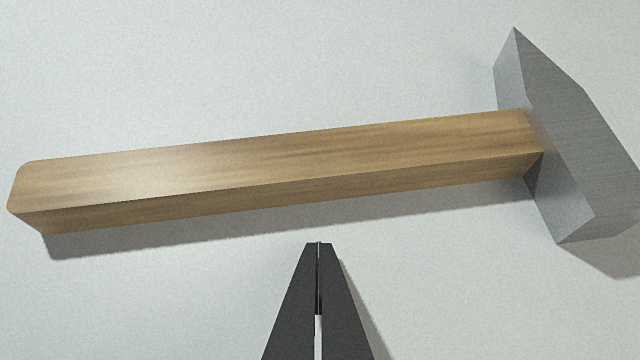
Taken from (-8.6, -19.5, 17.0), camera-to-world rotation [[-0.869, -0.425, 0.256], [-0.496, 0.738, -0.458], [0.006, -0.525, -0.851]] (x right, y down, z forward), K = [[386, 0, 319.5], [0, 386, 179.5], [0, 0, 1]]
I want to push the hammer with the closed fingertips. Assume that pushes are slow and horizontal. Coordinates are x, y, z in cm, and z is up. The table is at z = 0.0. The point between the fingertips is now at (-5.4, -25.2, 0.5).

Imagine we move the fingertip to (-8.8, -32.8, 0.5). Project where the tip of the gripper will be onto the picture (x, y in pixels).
(447, 159)

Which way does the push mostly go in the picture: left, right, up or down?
right

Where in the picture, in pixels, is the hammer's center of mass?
(525, 144)

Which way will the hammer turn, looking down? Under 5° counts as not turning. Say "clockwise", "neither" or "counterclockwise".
clockwise

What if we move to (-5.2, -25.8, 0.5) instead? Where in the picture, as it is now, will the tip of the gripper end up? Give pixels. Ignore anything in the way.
(321, 235)

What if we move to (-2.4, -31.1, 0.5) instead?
(325, 132)

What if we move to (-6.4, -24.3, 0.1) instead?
(327, 280)

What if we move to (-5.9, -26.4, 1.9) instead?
(342, 218)

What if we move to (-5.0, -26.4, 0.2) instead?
(324, 227)
